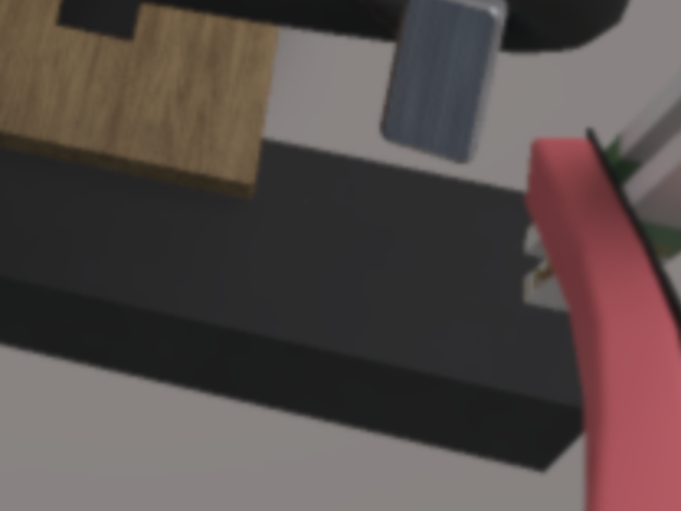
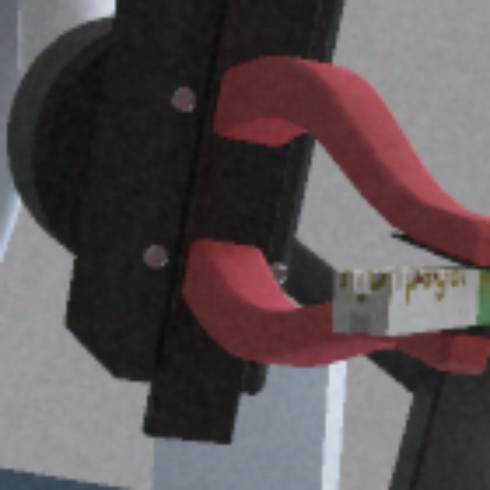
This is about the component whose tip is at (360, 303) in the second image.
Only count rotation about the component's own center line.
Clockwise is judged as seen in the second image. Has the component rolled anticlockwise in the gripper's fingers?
yes
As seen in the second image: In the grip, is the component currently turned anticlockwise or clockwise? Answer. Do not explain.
anticlockwise
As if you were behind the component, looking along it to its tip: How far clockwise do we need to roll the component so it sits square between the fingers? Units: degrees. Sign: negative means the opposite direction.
-11
